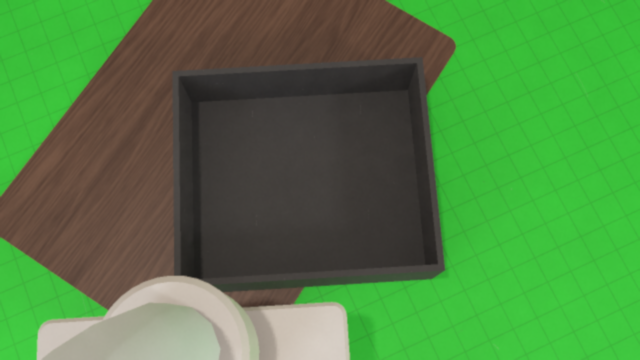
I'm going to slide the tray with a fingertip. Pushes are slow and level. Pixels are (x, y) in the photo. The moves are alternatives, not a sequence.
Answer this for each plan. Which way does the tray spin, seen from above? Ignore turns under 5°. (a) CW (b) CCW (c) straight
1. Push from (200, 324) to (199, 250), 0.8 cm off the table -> a
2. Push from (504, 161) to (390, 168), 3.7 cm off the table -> c
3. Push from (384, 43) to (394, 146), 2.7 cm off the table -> a
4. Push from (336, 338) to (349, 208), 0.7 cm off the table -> b
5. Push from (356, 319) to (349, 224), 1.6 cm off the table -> b
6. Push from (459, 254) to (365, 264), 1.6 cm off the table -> a
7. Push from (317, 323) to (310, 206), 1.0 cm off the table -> c
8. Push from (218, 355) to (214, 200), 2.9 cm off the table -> a
